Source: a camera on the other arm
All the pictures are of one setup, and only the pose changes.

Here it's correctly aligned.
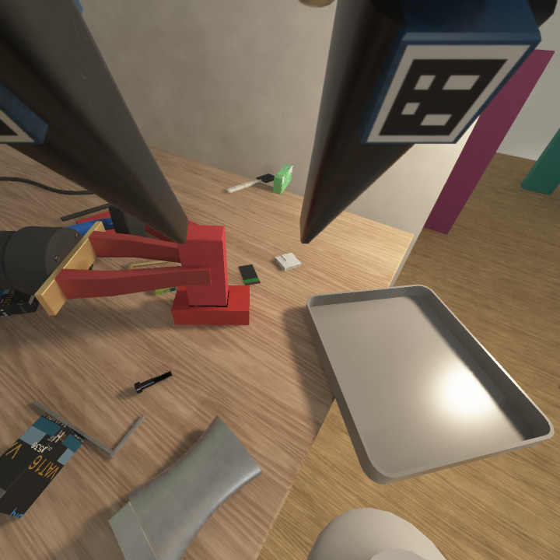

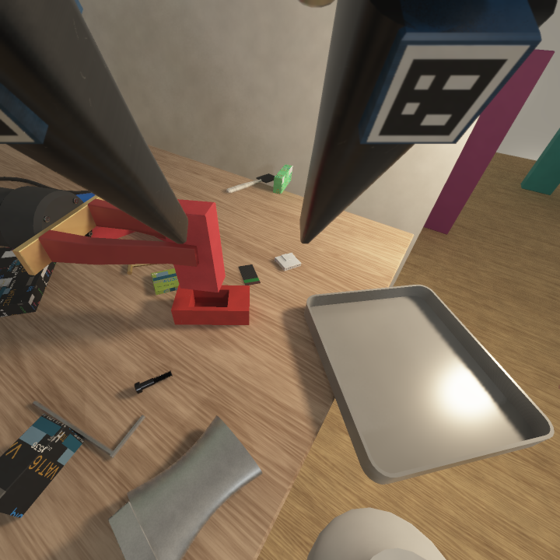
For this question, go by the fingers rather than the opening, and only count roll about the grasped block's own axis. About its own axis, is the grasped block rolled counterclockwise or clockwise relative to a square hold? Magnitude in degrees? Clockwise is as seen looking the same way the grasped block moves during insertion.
0.0 deg
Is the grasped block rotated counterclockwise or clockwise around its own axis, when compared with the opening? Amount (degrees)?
clockwise, 11.3 deg
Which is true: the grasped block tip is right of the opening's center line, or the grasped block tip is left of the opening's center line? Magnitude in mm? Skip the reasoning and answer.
left, 4.0 mm

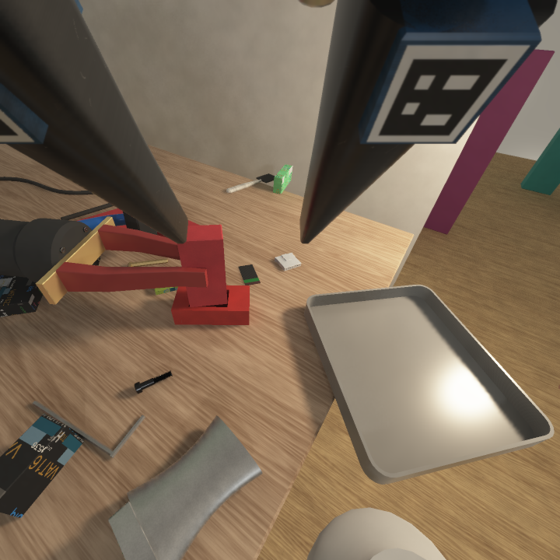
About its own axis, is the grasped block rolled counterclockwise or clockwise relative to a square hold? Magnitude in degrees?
counterclockwise, 14.8 deg
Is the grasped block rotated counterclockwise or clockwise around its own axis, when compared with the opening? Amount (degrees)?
counterclockwise, 8.3 deg
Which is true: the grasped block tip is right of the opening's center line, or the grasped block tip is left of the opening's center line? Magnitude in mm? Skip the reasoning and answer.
left, 0.8 mm

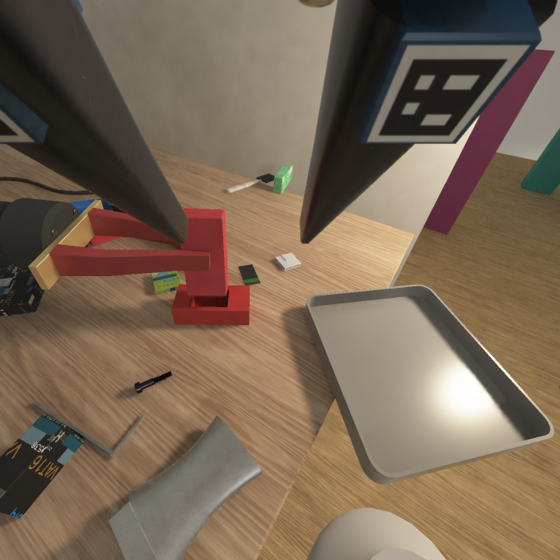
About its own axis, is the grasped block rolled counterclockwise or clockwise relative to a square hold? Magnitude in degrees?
counterclockwise, 0.1 deg
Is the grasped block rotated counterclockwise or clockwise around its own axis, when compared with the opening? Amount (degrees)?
clockwise, 1.0 deg
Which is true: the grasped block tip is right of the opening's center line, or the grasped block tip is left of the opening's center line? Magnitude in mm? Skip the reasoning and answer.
right, 0.3 mm

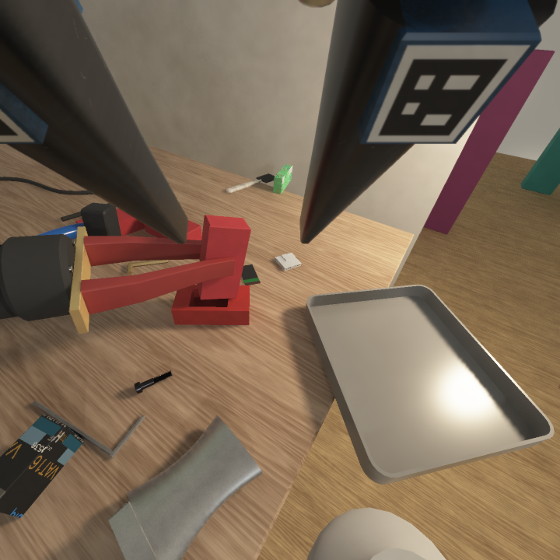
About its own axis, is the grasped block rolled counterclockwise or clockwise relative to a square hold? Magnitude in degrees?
clockwise, 4.6 deg
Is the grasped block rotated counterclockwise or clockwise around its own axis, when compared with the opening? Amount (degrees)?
counterclockwise, 17.8 deg
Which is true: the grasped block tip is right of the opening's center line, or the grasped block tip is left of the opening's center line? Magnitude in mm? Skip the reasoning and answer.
right, 7.7 mm

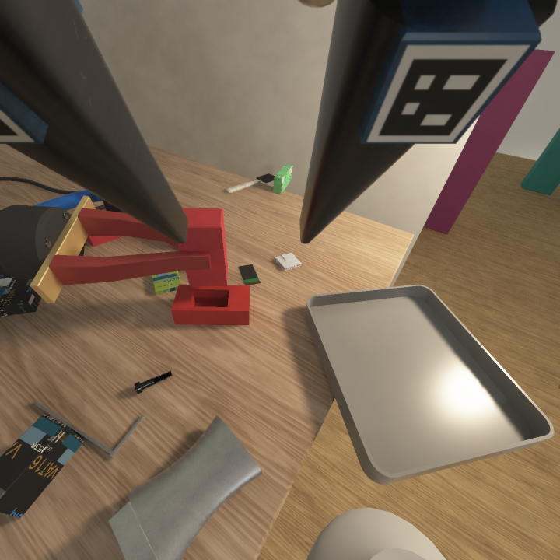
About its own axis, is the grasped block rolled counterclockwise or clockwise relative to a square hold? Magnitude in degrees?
counterclockwise, 0.2 deg
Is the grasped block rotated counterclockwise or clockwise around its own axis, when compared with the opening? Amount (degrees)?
counterclockwise, 1.6 deg
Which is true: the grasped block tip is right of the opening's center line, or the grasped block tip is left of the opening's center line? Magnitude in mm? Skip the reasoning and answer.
right, 2.5 mm

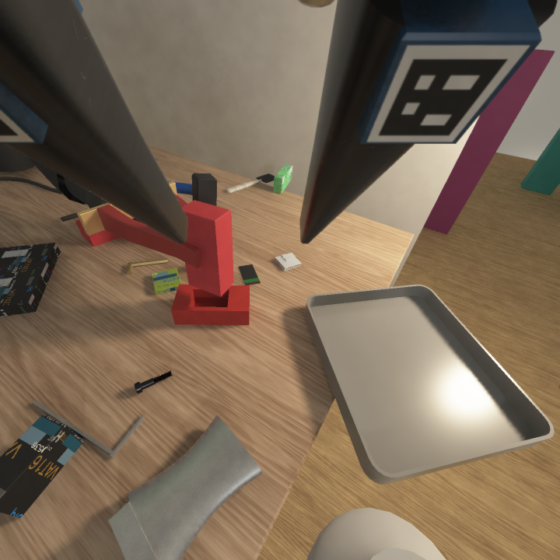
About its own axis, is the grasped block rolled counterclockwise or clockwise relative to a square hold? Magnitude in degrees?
counterclockwise, 12.6 deg
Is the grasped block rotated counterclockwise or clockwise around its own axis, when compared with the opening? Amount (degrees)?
clockwise, 27.7 deg
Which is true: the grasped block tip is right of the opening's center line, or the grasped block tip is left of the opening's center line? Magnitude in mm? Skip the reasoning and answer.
right, 3.6 mm
